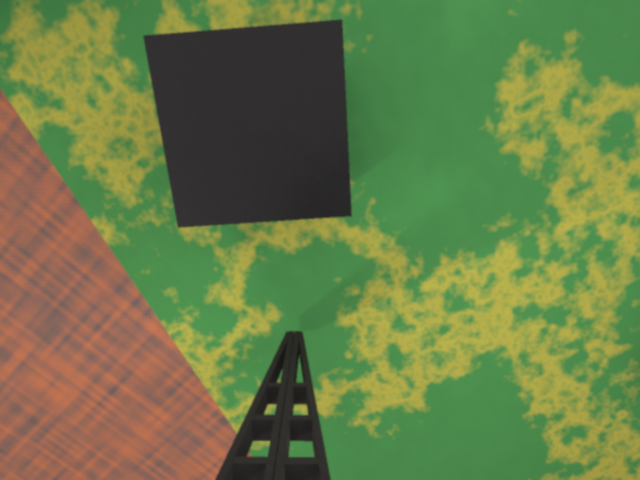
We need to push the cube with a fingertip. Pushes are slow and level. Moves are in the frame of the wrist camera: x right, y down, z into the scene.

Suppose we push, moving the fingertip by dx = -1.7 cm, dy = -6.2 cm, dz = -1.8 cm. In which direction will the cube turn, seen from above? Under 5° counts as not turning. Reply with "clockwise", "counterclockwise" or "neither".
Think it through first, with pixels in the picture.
The push goes from [294, 338] to [234, 145].
In the picture, it goes mostly up.
The center of mass is at [266, 129]. Projected to the push's height, it's at [273, 129].
The push's line passes left of the center of mass.
Pushing up, left of the center of mass, turns it clockwise.
Answer: clockwise

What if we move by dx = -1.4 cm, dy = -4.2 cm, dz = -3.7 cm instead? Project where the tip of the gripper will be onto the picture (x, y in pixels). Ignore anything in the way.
[229, 205]
